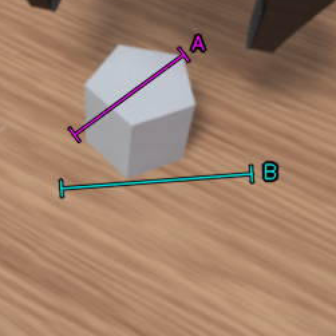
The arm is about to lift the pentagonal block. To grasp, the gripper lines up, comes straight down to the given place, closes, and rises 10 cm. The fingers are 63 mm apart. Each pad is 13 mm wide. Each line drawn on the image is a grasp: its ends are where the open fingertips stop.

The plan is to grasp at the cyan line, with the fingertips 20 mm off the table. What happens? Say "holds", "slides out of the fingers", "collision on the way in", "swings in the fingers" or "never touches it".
never touches it
